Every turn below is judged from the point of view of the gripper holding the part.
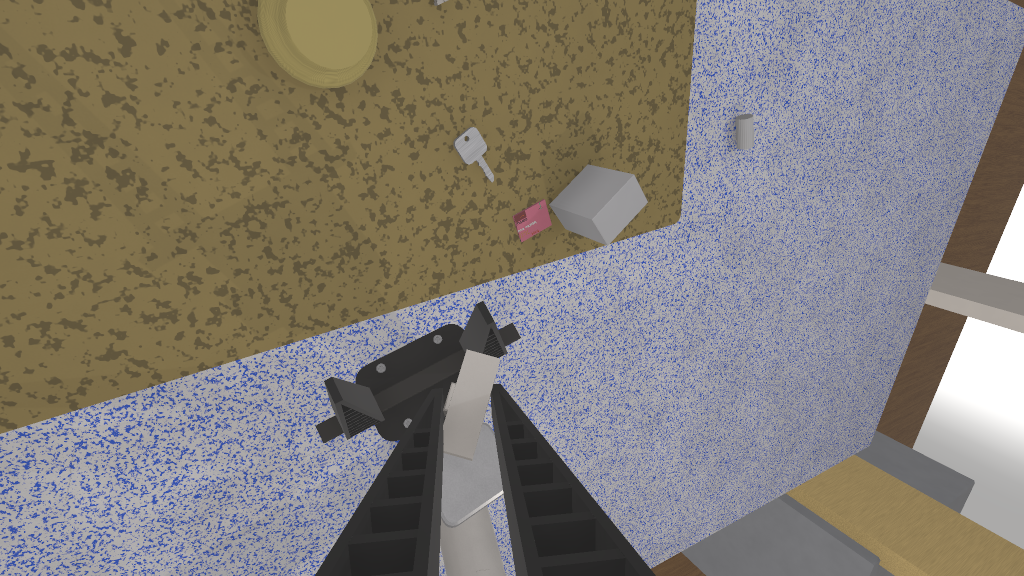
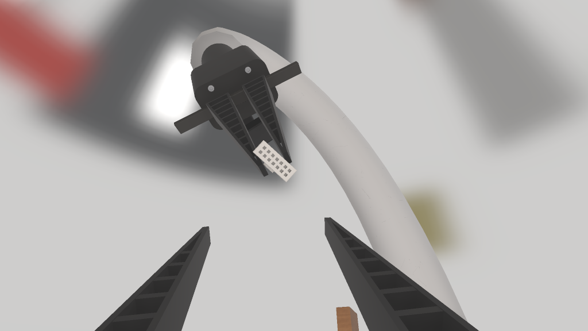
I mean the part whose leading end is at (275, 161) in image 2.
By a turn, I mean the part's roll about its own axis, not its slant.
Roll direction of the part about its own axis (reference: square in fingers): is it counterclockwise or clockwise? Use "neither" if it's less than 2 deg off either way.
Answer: Clockwise
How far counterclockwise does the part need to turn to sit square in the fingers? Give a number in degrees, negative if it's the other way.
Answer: 19.9
